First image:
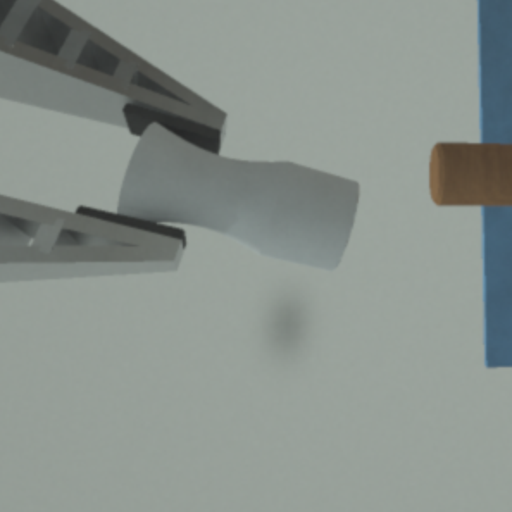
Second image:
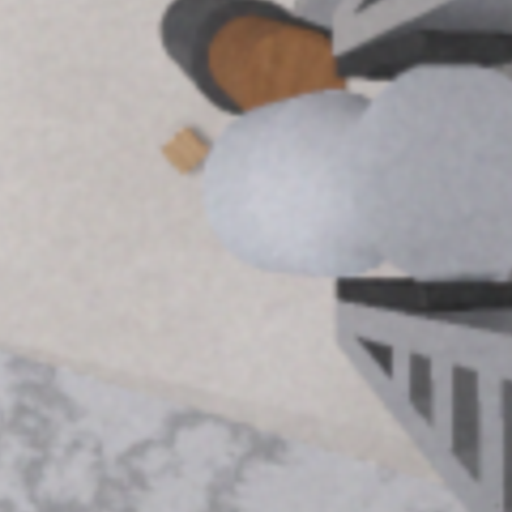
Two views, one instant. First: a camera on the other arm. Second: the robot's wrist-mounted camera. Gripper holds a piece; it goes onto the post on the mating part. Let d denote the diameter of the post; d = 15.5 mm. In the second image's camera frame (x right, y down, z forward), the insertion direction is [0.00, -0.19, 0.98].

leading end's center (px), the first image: (344, 226)
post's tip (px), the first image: (433, 173)
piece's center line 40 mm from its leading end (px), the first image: (155, 176)
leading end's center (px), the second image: (282, 188)
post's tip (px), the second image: (295, 83)
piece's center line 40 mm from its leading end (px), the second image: (439, 175)
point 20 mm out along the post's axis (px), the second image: (321, 98)
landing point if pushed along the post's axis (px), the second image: (259, 162)
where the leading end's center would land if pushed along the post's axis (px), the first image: (433, 225)
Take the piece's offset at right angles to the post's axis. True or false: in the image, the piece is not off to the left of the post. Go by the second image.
False
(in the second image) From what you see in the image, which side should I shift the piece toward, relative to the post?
The right
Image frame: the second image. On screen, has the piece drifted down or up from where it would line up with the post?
Down
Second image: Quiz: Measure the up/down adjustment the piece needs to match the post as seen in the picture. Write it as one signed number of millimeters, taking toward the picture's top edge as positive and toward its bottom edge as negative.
+11.5 mm
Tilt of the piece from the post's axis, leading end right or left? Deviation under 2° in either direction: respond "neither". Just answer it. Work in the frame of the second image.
left
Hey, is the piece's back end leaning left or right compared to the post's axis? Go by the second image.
right
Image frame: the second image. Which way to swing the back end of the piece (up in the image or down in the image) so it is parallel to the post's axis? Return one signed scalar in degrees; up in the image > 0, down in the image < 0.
-12
